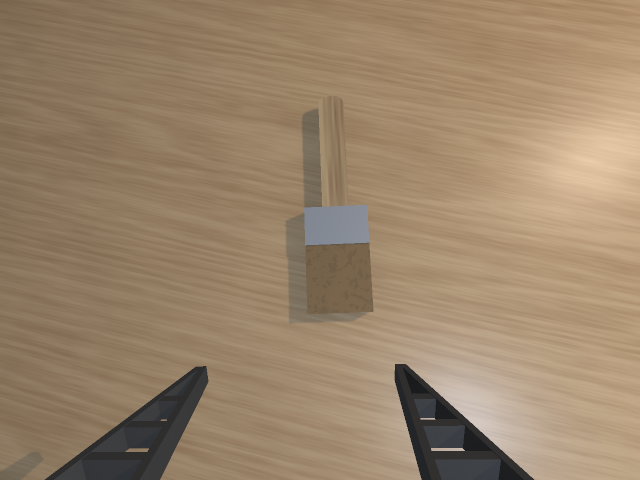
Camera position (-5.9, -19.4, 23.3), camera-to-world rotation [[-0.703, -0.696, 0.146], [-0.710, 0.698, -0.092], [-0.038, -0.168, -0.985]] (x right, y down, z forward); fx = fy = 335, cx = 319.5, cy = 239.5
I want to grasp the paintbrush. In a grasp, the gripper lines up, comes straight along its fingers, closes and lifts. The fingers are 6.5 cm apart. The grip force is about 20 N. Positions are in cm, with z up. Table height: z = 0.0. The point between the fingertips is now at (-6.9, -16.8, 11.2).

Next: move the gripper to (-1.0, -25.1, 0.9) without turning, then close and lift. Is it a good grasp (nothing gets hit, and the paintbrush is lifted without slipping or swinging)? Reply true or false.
true
